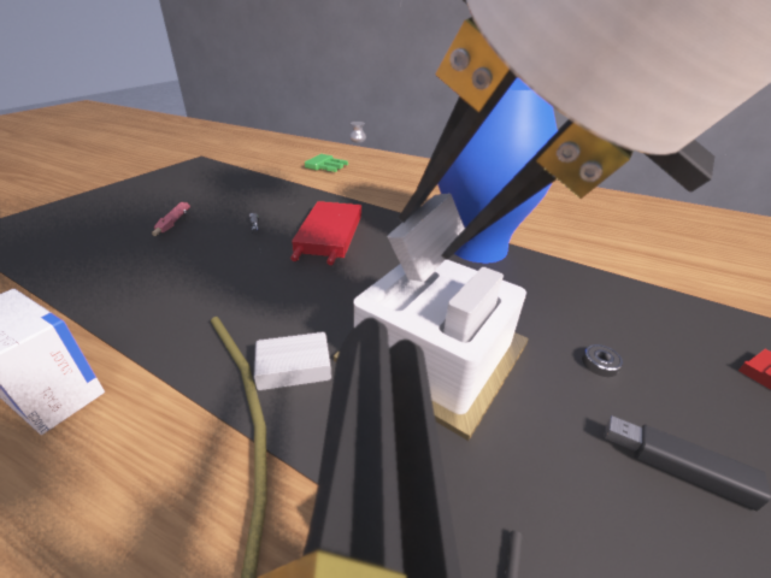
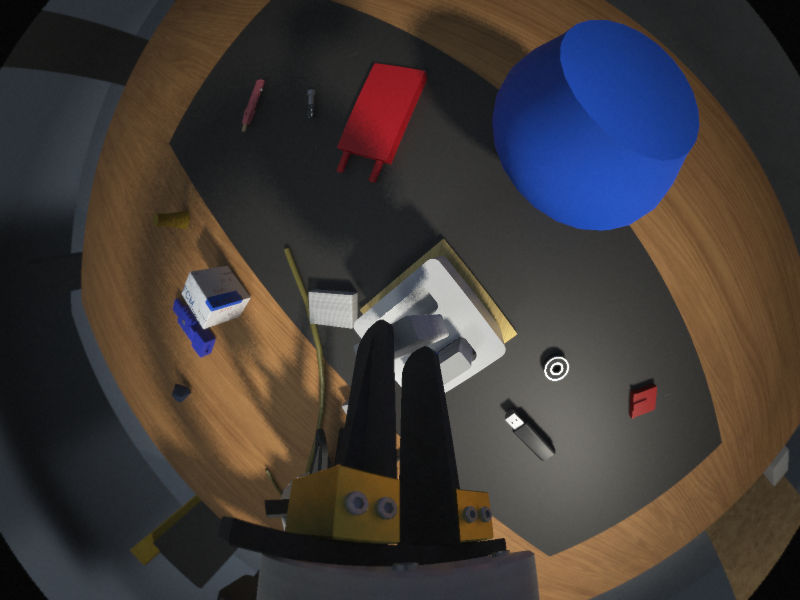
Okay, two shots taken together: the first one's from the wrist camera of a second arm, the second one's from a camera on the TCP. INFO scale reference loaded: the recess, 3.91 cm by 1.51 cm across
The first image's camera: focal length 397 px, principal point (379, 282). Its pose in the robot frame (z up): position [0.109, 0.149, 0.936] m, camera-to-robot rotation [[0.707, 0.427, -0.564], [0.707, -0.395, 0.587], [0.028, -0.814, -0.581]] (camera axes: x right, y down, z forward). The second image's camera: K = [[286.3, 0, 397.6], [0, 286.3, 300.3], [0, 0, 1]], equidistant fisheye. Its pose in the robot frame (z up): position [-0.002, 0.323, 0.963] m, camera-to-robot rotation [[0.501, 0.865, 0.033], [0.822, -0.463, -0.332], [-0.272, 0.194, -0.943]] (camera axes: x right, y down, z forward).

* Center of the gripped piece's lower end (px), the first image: (438, 257)
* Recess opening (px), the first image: (409, 286)
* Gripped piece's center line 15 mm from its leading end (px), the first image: (426, 230)
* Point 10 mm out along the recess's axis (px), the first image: (410, 269)
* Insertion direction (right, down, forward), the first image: [-0.03, 0.81, 0.58]
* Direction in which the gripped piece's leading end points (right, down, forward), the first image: [0.42, 0.78, 0.47]
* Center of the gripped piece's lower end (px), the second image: (416, 338)
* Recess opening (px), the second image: (402, 318)
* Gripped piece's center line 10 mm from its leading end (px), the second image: (402, 340)
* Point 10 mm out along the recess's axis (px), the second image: (397, 323)
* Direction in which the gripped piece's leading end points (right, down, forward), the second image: [0.64, 0.02, 0.77]
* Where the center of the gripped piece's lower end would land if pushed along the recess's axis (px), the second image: (423, 327)
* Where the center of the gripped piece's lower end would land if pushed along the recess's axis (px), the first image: (434, 289)
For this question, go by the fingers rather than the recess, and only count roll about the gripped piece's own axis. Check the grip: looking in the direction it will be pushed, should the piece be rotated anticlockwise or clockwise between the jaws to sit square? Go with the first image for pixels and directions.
It should be rotated anticlockwise between the jaws.
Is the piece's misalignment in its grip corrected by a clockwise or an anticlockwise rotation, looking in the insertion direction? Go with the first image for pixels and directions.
Anticlockwise
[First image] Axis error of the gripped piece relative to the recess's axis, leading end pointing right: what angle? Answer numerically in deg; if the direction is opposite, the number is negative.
26.7
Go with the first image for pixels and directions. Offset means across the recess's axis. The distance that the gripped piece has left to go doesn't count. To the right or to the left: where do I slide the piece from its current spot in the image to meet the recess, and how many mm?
To the left, 11.9 mm
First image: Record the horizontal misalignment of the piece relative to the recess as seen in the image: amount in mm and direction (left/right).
11.9 mm right
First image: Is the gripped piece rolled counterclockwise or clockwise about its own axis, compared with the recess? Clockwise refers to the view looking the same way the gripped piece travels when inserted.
Clockwise
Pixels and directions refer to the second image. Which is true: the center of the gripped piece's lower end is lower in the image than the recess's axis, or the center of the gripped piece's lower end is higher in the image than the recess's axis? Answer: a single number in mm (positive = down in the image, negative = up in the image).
4.4
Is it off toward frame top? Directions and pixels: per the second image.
No
